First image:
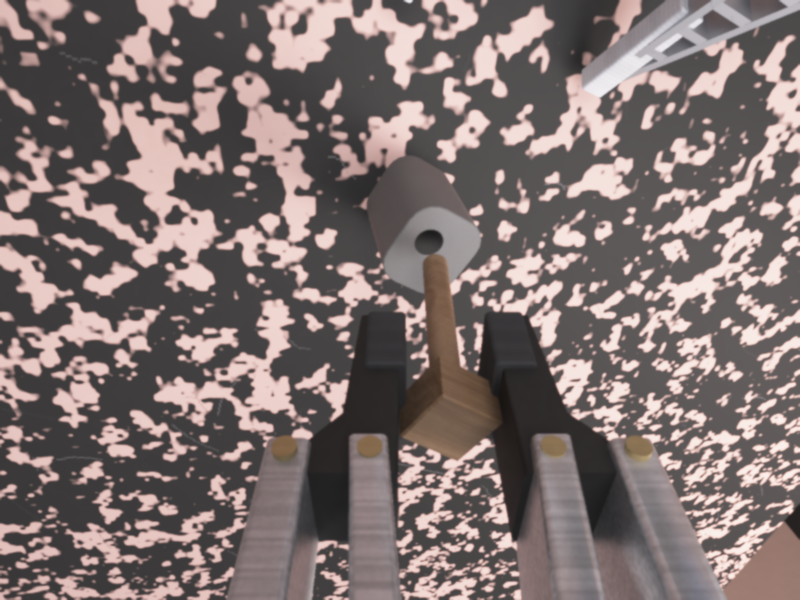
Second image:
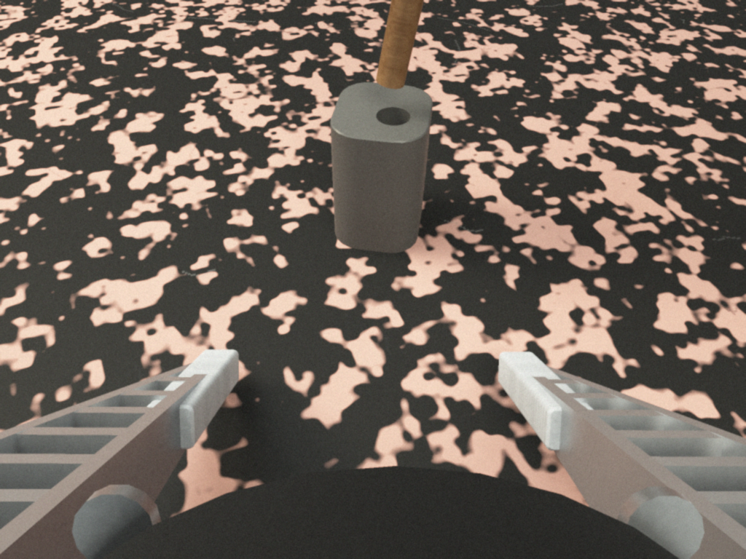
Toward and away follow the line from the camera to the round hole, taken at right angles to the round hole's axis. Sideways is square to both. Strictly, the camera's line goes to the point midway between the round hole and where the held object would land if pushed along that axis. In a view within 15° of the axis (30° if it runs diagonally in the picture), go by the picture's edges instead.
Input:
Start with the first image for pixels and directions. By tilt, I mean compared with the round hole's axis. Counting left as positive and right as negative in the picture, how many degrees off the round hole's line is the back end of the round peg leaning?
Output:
10°
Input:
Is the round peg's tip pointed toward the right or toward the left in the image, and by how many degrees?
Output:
Toward the right, 10°
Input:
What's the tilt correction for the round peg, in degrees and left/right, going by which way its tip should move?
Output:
10° left
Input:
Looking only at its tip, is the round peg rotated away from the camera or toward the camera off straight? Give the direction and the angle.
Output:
Away from the camera, 4°
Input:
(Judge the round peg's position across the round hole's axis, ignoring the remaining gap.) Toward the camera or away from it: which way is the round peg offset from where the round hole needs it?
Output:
Away
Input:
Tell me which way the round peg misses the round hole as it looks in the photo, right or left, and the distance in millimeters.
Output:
Left, 1.1 millimeters
